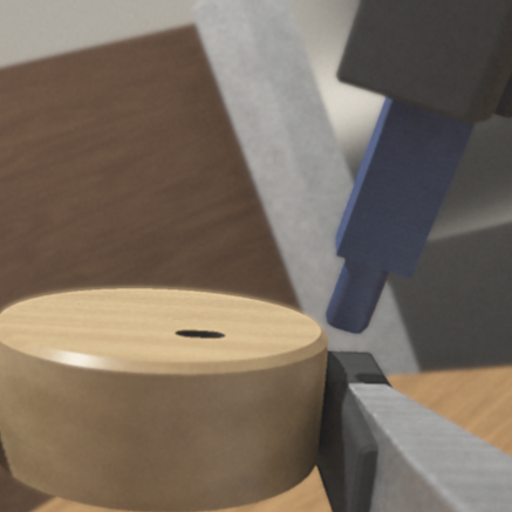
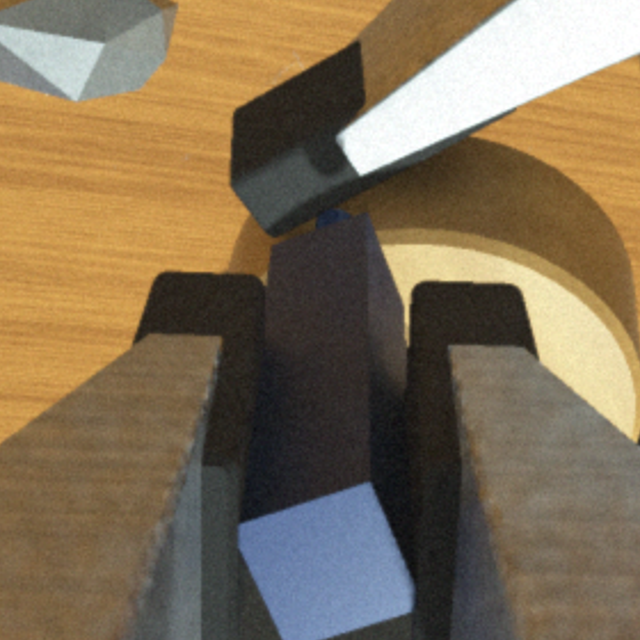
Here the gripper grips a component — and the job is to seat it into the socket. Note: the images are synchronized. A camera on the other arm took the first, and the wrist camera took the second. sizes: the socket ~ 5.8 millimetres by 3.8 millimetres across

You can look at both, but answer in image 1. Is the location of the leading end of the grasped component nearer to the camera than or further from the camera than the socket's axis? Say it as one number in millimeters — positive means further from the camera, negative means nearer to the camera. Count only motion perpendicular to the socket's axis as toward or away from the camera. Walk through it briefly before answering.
Image 1: leading end at (343, 327), socket at (199, 334)
Image 2: leading end at (339, 233), socket at (469, 350)
Let g be the gap along the axis, d the offset away from image 1's camera, and s the offset to the right in image 1
s ≈ 16.4 mm
In image 1 it looks 1.7 mm out along the axis: 0.97 g + 0.24 d - 0.02 s = 1.7
In image 2 it looks -11.3 mm across the axis (right is positive): -0.93 d - 0.36 s = -11.3
Solving: g = 0.7 mm, d = 5.8 mm
Final answer: 5.8

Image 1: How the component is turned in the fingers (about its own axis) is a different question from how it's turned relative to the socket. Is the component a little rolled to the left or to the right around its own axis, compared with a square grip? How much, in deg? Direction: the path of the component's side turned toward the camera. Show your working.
Across its leading end, its midline runs from (326, 321) to (361, 332)
Square in the fingers, that would run from (327, 319) to (360, 334)
So it's rolled about 23° to the right
Final answer: 23° right

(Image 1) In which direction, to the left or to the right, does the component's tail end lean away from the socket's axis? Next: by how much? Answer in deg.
13° right

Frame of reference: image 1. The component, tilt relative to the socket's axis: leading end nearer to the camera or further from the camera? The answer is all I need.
Further
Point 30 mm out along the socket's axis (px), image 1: (214, 57)
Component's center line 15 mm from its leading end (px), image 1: (390, 207)
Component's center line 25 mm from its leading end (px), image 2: (335, 361)
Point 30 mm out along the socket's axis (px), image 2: (460, 616)
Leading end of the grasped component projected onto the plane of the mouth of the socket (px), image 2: (340, 228)
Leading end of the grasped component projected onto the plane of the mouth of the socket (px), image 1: (343, 333)

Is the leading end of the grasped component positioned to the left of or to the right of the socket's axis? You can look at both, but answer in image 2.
Left
